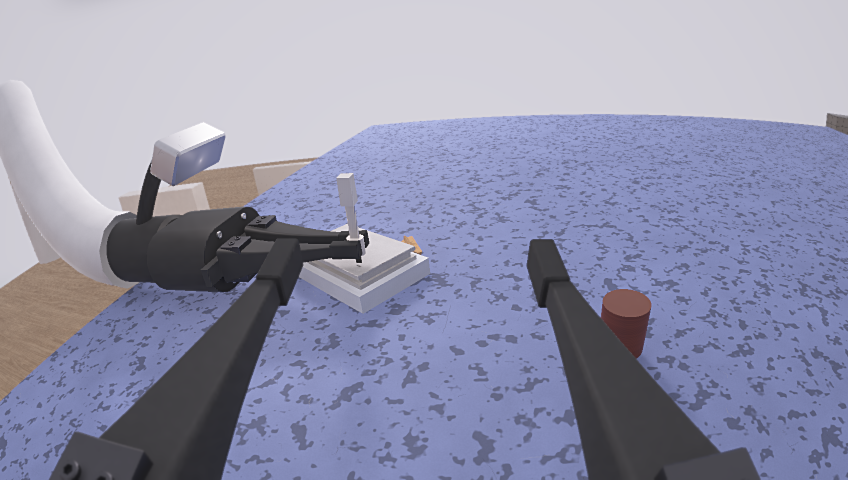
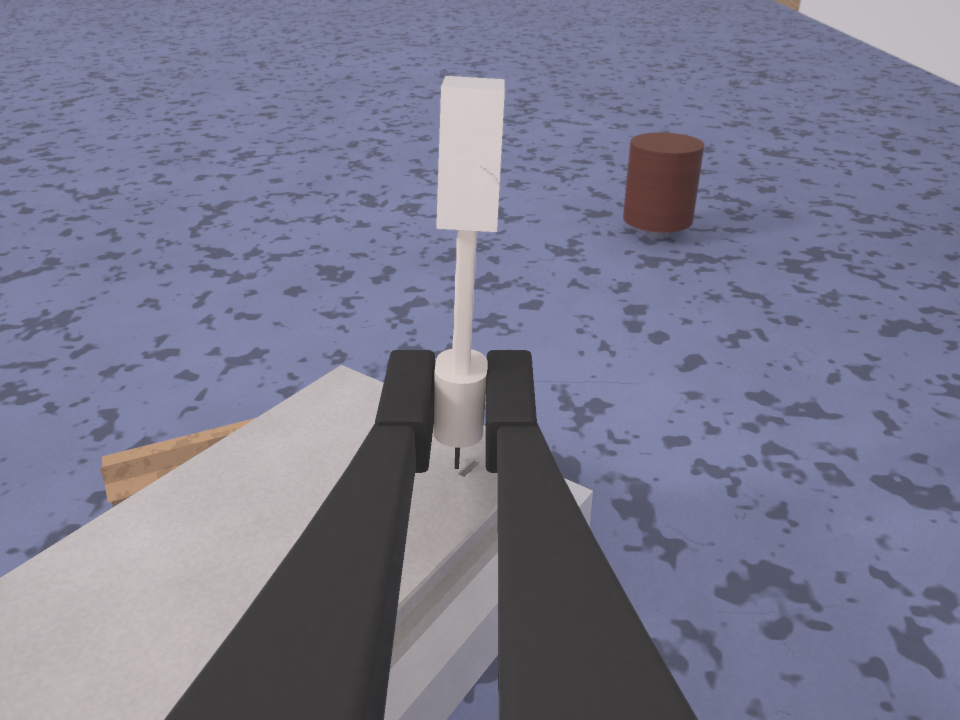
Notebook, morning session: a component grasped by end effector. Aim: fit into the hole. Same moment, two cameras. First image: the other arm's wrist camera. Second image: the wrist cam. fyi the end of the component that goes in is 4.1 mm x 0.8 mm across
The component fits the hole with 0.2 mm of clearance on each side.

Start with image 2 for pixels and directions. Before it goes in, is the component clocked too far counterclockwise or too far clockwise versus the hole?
counterclockwise
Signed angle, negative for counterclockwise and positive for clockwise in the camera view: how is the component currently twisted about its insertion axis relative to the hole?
-34°
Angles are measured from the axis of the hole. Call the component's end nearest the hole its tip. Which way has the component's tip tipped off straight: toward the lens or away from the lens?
Toward the lens, by 2°.
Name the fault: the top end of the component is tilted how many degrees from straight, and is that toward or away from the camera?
2 degrees away from the camera
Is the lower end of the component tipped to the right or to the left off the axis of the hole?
Left
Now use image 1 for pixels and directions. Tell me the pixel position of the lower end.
x=359, y=262
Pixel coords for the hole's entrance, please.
x=358, y=265
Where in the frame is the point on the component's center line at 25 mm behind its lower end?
x=353, y=229
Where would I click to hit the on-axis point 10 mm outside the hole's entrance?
x=356, y=252
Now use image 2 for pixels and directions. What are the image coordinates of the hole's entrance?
x=469, y=467
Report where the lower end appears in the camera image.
x=457, y=462
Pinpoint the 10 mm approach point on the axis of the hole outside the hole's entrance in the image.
x=468, y=421
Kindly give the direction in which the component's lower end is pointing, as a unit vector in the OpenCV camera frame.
[-0.05, 0.87, 0.49]
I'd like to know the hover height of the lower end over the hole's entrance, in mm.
1.2
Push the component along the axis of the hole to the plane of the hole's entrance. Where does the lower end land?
x=457, y=467
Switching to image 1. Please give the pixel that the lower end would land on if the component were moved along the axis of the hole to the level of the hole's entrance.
x=359, y=264
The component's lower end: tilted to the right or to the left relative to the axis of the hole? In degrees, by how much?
1° left
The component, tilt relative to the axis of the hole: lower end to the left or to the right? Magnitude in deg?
1° left
